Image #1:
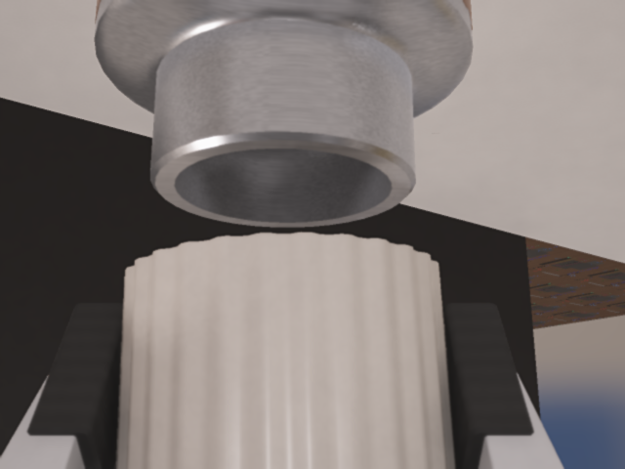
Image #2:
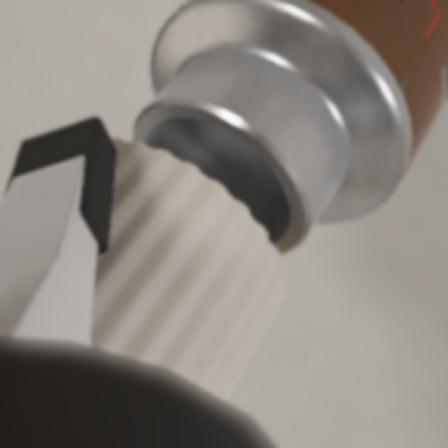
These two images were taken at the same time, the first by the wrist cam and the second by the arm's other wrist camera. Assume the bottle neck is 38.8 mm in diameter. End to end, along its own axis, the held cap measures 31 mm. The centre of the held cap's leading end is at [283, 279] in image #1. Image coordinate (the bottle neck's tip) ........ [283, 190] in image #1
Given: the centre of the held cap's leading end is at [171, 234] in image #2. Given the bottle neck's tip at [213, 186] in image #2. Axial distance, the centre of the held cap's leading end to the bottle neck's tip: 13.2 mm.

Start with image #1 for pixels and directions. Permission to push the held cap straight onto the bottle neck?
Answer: Yes. It's lined up and straight, so slide it straight on.
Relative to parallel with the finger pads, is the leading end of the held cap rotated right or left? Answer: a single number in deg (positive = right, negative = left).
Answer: -2
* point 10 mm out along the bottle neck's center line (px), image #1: [283, 256]
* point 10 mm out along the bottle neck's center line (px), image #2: [184, 222]
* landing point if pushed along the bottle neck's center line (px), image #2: [210, 185]
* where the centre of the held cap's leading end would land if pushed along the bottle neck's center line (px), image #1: [284, 192]
